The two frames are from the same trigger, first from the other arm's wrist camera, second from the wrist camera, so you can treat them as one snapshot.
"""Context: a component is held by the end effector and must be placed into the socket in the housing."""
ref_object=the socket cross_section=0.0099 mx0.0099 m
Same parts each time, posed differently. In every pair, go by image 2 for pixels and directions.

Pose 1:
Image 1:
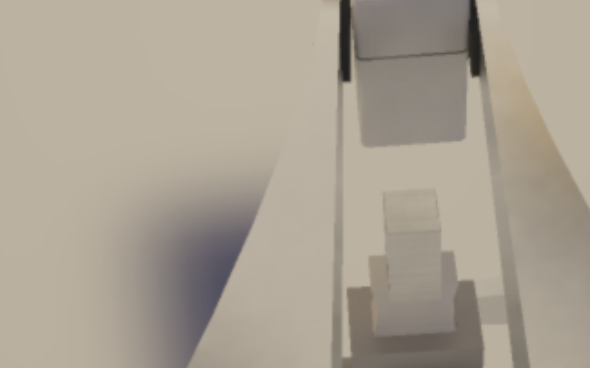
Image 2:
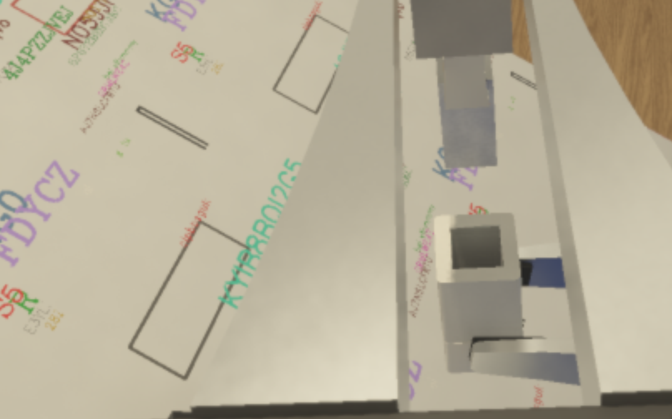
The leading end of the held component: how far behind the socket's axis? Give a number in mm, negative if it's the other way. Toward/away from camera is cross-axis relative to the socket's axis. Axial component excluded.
0.0
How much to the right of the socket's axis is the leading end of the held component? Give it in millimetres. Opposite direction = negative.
0.0
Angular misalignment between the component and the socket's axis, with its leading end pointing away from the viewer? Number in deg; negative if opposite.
0
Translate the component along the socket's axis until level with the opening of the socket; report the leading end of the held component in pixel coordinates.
[476, 246]
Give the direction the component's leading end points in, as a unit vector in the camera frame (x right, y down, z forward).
[0.12, 0.79, 0.60]

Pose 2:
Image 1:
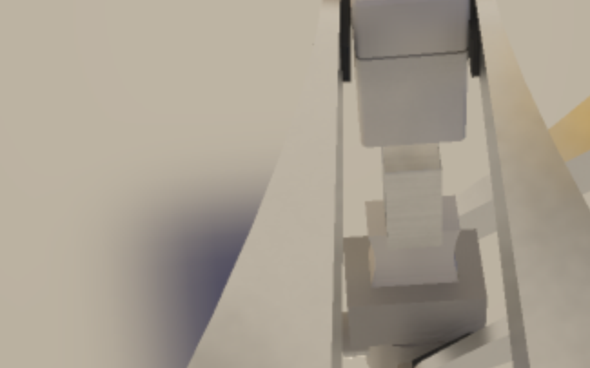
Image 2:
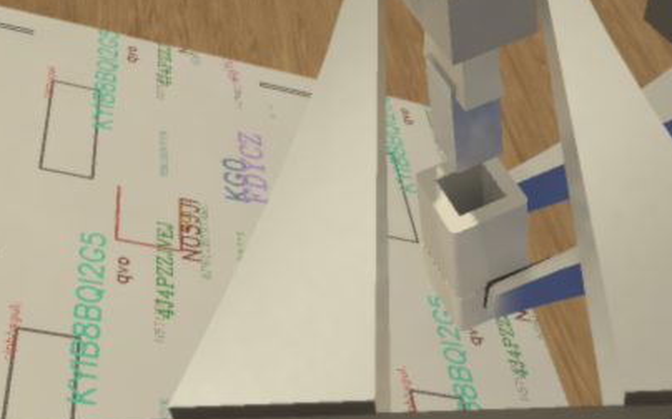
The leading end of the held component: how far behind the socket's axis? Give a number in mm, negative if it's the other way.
-0.1
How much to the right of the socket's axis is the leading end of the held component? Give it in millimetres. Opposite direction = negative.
0.0
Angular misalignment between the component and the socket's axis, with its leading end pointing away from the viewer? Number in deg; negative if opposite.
0
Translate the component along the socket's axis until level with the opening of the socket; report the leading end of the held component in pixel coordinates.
[470, 188]
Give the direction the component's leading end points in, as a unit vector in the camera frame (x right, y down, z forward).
[0.12, 0.79, 0.60]

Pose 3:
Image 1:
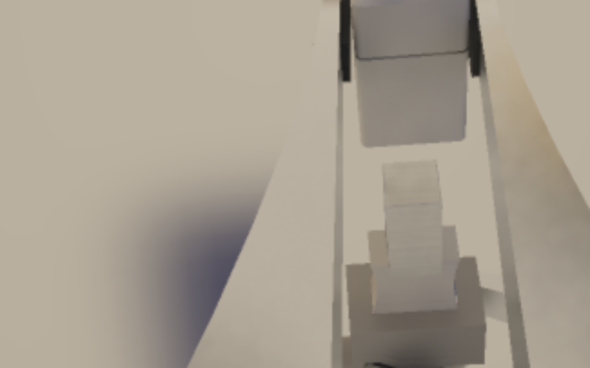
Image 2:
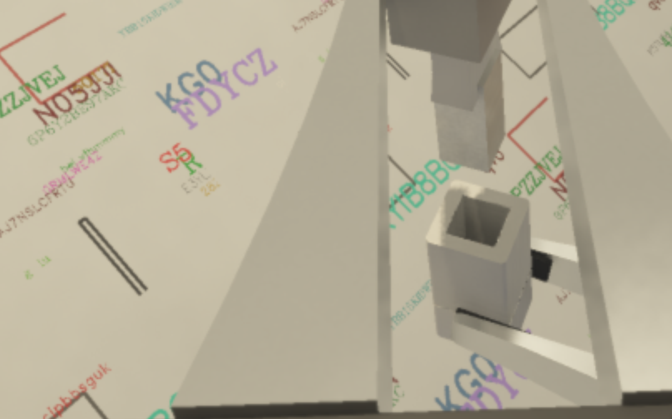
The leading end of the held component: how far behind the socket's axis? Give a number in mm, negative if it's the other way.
-0.2
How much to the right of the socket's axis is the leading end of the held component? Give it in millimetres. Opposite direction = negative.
-0.1
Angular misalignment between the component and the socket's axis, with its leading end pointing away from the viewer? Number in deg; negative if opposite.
0
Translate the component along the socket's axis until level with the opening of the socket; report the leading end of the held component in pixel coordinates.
[477, 220]
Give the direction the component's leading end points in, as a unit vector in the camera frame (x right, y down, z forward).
[0.13, 0.80, 0.59]

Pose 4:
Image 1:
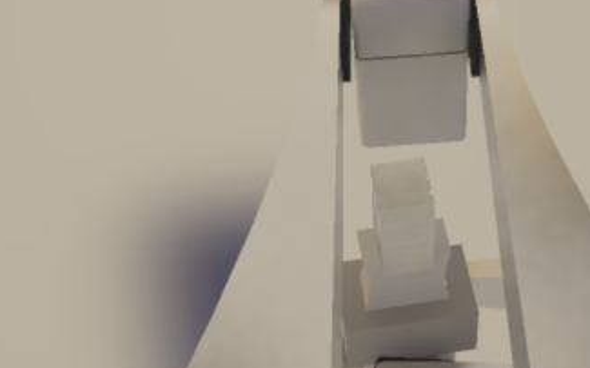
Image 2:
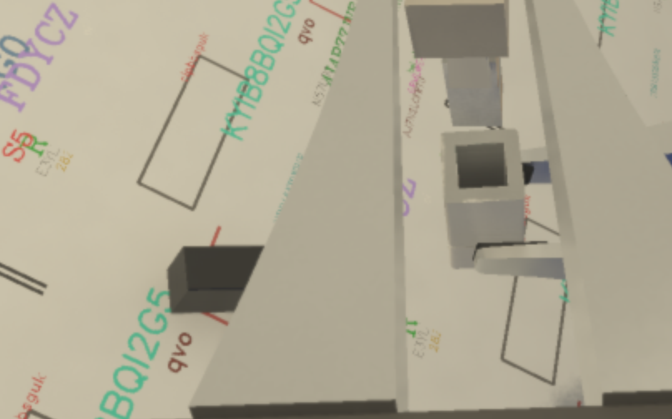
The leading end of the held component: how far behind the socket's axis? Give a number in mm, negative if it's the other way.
1.5
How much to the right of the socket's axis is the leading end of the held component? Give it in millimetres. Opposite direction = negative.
-0.1
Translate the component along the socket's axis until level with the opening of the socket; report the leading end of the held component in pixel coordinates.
[480, 158]
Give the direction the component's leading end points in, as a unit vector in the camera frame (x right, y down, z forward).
[0.17, 0.64, 0.75]

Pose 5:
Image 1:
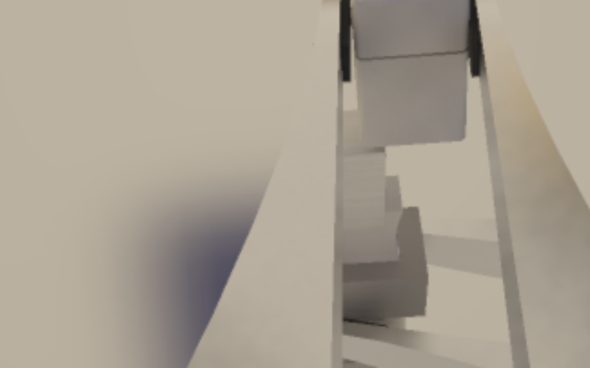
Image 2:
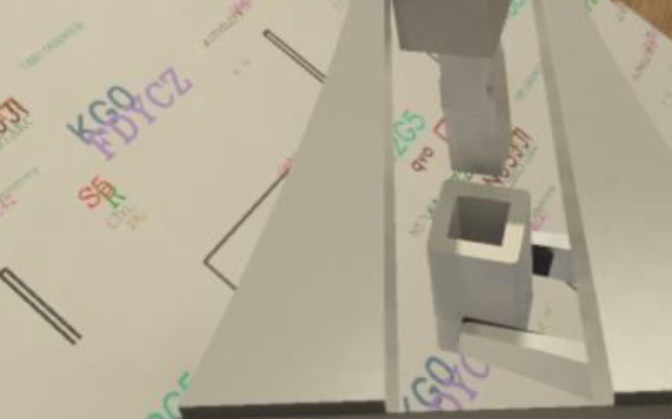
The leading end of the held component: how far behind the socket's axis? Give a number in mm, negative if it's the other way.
8.9
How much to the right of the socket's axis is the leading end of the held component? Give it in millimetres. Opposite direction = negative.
1.3
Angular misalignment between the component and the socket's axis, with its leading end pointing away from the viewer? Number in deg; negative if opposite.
-3
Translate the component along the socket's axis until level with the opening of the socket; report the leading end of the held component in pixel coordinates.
[483, 180]
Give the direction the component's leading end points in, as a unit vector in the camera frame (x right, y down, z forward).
[0.16, 0.82, 0.55]
